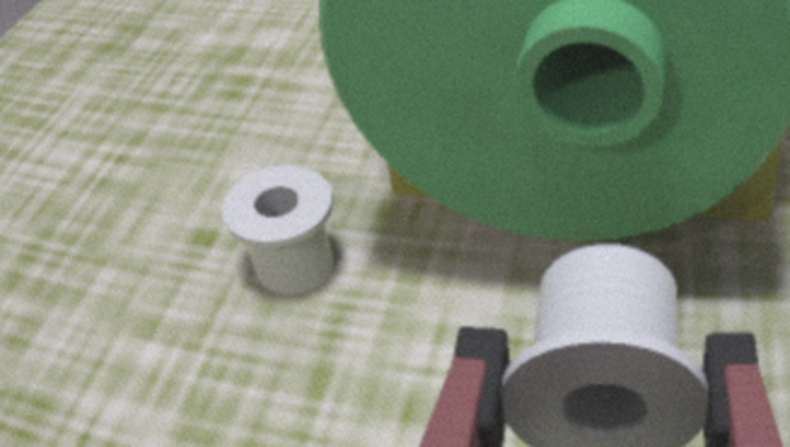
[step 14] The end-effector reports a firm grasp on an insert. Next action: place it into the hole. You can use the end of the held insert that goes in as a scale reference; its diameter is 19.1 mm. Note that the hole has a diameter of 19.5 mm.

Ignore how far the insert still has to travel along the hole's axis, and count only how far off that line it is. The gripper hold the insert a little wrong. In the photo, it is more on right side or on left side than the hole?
Right side
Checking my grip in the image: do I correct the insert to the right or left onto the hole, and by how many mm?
Left, 8.1 mm
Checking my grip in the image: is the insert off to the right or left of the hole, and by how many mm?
Right, 8.1 mm
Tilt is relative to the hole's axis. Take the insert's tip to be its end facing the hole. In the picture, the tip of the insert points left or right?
left
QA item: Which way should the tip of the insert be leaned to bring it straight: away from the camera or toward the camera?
The tip should be leaned 4.0° toward the camera.
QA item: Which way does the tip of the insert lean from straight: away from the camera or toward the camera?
The tip leans 4.0° away from the camera.
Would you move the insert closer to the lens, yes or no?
Yes
